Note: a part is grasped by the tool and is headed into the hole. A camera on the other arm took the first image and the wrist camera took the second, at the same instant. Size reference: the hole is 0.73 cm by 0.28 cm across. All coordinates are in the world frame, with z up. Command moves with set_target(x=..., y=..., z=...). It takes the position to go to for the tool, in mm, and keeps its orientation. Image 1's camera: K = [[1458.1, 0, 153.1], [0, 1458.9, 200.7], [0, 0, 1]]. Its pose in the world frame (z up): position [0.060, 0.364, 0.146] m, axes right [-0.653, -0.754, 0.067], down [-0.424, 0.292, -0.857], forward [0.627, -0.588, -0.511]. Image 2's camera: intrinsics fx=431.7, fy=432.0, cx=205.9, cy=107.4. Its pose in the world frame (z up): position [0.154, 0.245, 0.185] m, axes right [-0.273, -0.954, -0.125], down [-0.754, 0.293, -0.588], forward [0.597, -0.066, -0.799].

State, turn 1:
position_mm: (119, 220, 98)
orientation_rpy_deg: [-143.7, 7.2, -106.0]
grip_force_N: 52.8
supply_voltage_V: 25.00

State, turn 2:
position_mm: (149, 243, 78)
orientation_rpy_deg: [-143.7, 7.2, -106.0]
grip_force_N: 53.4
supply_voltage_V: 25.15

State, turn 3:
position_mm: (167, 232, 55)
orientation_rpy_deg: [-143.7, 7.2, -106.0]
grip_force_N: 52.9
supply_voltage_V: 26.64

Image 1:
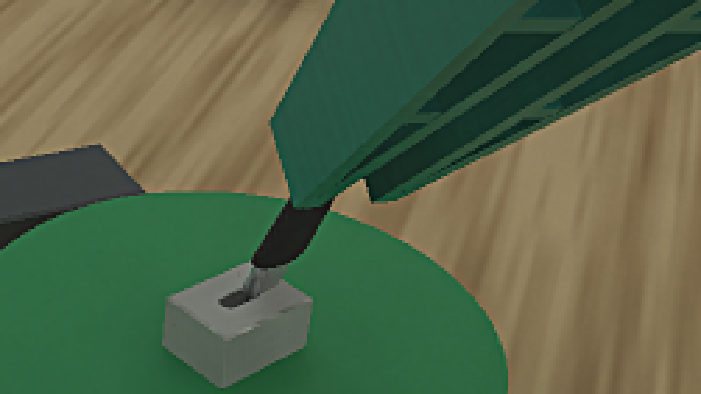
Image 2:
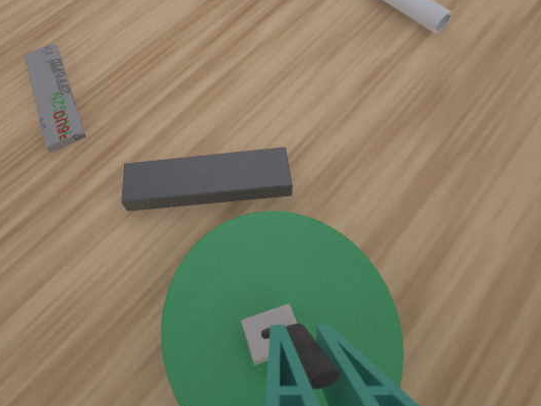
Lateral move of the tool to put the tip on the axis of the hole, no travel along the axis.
set_target(x=167, y=236, z=55)

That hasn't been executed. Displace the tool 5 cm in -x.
set_target(x=117, y=232, z=55)
